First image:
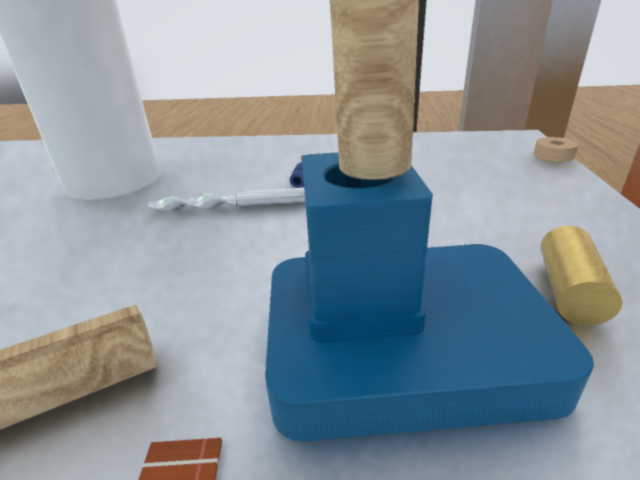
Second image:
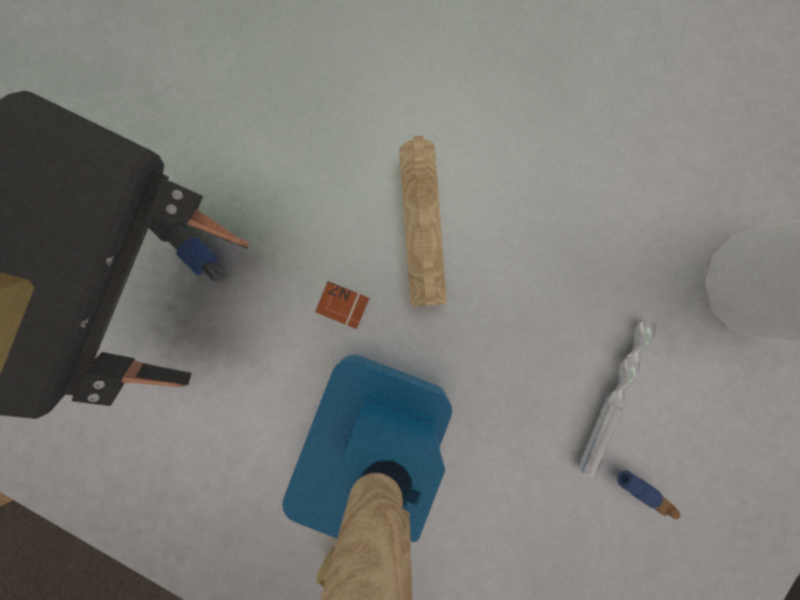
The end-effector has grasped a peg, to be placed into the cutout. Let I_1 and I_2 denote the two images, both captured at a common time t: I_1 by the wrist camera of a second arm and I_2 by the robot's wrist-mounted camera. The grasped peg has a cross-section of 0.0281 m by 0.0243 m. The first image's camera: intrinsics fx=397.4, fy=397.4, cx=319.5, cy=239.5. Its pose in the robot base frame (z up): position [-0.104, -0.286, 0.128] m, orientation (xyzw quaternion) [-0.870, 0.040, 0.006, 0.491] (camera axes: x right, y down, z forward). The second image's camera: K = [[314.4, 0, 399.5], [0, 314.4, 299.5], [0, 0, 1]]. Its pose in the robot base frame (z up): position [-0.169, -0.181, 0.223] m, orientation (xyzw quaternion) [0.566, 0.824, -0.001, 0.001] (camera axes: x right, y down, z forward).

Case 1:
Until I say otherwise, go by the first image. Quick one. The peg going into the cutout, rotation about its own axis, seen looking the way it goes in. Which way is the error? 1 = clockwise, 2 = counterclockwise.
1
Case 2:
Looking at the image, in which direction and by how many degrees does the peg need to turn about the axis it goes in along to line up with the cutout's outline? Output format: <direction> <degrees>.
counterclockwise 10
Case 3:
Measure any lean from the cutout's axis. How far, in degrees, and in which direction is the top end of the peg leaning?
2° to the left
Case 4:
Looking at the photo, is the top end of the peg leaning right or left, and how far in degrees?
Left, 2°
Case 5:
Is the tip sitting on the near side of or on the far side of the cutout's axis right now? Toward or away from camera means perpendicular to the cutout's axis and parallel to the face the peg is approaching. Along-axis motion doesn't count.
Near side
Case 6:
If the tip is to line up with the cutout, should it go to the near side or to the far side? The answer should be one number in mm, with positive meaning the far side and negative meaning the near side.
1.8
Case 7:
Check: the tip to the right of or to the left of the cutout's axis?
Right
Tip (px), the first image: (375, 165)
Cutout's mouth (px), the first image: (359, 173)
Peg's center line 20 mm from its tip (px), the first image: (374, 105)
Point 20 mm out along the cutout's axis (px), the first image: (359, 115)
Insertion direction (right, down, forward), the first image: [0.05, 0.85, 0.52]
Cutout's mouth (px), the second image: (385, 487)
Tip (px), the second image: (375, 499)
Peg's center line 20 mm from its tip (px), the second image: (371, 529)
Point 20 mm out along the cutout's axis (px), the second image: (383, 516)
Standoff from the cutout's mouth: 3.4 mm
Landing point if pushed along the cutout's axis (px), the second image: (376, 495)
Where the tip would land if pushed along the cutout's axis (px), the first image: (374, 175)
